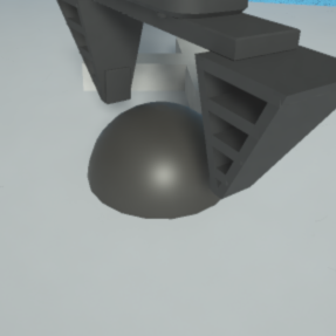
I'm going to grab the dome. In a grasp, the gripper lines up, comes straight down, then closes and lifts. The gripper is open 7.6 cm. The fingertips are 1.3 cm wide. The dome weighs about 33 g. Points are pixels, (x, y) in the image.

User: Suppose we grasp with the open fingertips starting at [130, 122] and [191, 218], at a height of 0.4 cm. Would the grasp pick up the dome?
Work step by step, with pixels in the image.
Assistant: Way in: clear.
The fingers overlap it by 2.5 cm from their tips.
Width at the pads: 5.8 cm
Once gripped, the pads press on it about 15° from head-on.
Weight: about 33 g
Center of mass: [161, 149], 0.2 cm horizontally from the middle of where it's gripped
The pads can hold that.
Answer: Yes.
